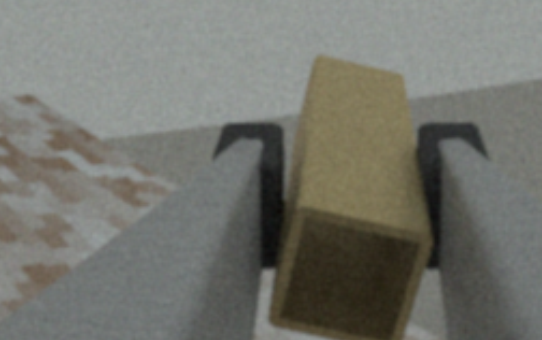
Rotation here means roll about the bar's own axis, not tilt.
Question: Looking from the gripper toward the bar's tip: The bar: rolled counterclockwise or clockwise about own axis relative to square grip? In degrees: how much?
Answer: 13.9 degrees clockwise
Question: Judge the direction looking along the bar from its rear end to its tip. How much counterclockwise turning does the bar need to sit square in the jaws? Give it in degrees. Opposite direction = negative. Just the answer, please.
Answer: 13.9
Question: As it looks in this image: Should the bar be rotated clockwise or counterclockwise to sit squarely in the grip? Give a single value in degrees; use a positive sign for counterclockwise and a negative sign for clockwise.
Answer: 13.9
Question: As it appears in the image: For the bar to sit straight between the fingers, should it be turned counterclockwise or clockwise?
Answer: counterclockwise
